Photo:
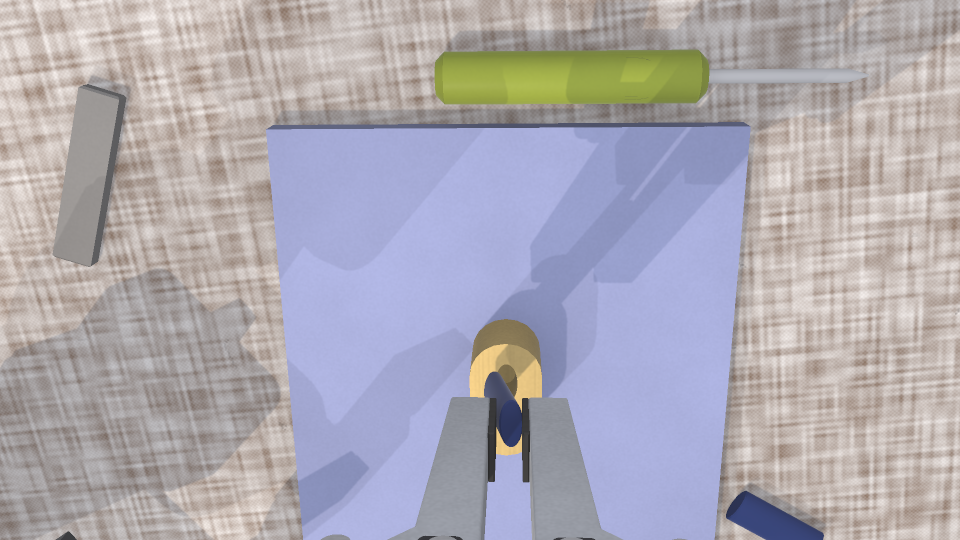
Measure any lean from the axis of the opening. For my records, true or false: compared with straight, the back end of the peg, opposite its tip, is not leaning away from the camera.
True
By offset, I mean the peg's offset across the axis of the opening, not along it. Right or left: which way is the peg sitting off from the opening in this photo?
left
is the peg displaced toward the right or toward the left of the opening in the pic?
toward the left
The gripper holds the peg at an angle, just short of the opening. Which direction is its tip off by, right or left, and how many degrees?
Left, 8 degrees
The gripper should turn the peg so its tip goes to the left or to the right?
So the tip goes to the right.
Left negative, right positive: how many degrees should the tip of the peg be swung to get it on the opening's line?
8°
